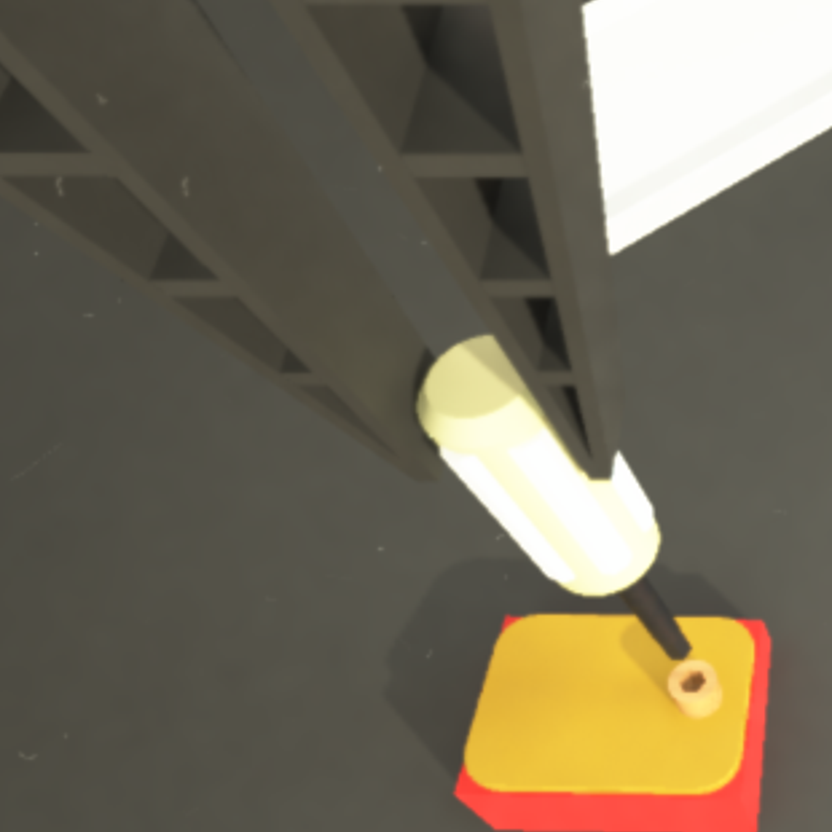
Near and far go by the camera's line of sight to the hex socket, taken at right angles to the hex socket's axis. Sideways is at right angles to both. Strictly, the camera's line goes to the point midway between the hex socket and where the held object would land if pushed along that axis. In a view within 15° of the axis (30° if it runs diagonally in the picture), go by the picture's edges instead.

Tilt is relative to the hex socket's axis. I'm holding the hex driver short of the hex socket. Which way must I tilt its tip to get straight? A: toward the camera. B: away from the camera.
A

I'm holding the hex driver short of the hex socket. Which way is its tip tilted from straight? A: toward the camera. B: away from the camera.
B

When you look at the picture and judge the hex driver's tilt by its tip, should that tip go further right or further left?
The tip should go further left.
